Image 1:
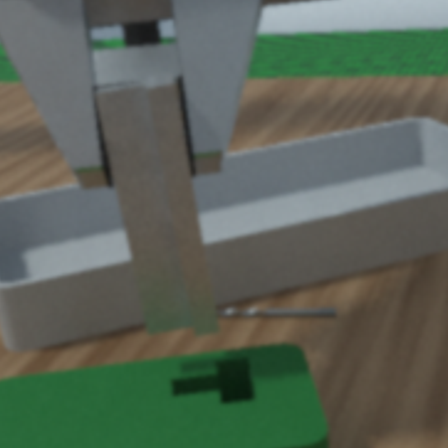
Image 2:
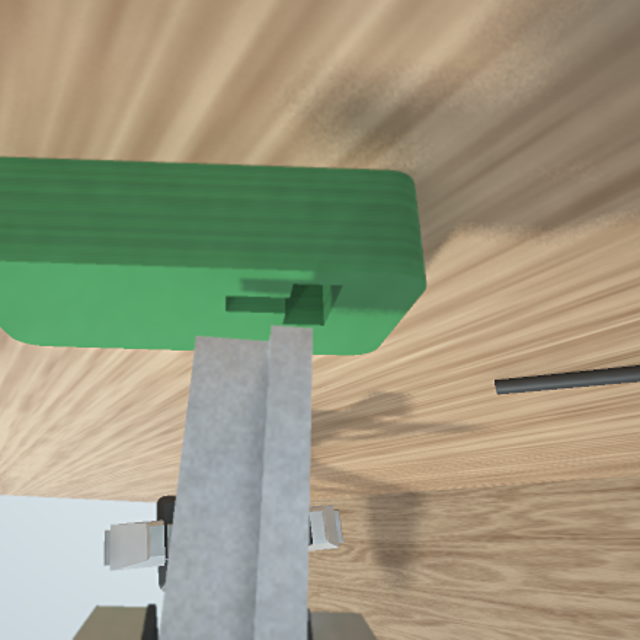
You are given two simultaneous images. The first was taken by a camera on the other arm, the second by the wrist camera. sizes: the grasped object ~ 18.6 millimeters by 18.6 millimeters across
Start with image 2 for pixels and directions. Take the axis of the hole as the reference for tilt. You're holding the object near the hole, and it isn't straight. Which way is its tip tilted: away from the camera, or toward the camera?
away
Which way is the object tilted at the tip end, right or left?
Right
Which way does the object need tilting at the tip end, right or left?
Left
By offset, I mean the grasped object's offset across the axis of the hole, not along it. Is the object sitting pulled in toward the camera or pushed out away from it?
Pulled in toward the camera, 11 mm.
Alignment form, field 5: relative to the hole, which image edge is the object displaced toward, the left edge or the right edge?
Left edge
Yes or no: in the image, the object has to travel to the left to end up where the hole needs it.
No
